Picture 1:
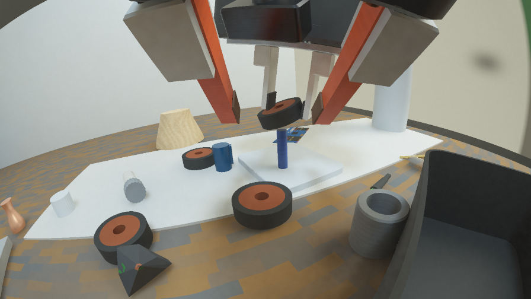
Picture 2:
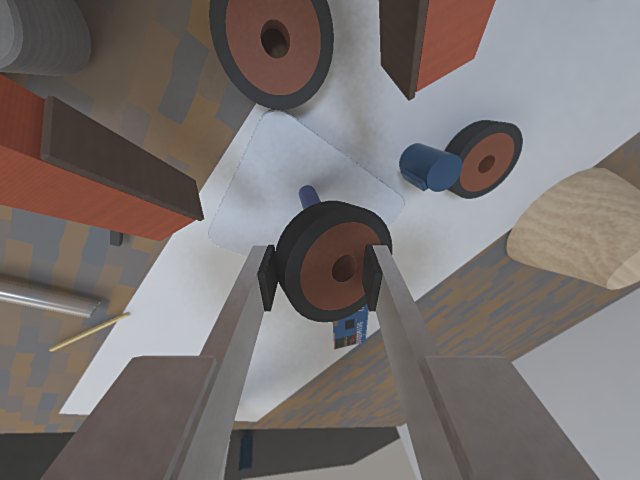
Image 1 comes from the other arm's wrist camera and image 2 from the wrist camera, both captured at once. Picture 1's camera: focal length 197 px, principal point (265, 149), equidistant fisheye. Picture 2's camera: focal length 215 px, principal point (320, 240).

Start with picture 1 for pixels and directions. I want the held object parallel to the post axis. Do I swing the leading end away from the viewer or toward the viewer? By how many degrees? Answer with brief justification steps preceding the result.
If it were straight, the held object would be seen about 79° from end-on
It's seen about 73° from end-on
Its tail end leans 79 - 73 = 6° toward the viewer, so its leading end points away from the viewer
Final answer: 6° toward
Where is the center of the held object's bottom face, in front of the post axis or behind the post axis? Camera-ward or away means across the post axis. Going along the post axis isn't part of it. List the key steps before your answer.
Picture 1: leading end at (283, 119), post at (281, 129)
Picture 2: leading end at (326, 254), post at (321, 228)
Let g be the gap along the axis, d the offset away from picture 1's camera, and s the offset to the right in picture 1
s ≈ 2.5 mm
In picture 1 it looks 10.2 mm out along the axis: 0.97 g + 0.25 d = 10.2
In picture 2 it looks 10.5 mm out along the axis: 0.56 g + 0.83 d + 0.06 s = 10.5
Solving: g = 8.8 mm, d = 6.5 mm
Final answer: behind
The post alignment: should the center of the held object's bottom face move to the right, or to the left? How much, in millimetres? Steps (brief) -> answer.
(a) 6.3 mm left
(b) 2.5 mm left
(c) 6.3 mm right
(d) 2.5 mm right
Leading end at (283, 119), post at (281, 129)
Gap along the axis ≈ 8.8 mm
Pushed straight on, it lands at (284, 128)
Its miss has a component of 2.6 px to the right
Scale that way ≈ 1.05 px/mm
Offset = 2.6 / 1.05 = 2.5 mm
Final answer: b
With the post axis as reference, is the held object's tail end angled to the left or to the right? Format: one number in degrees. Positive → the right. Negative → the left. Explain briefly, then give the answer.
Leading end at (283, 119)
10 mm back along its center line: (279, 109)
If it were straight, that would be at (283, 108)
The difference has a component of 3.4 px to the left
At about 1.06 px/mm, that's 3.4 / 1.06 = 3.2 mm
Its tail end leans asin(3.2 / 10) = 19° that way, so its leading end points to the right
Final answer: -19
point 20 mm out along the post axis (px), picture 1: (280, 108)
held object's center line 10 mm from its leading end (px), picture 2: (339, 264)
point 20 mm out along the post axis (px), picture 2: (333, 258)
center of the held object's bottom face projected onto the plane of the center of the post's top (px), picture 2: (322, 242)
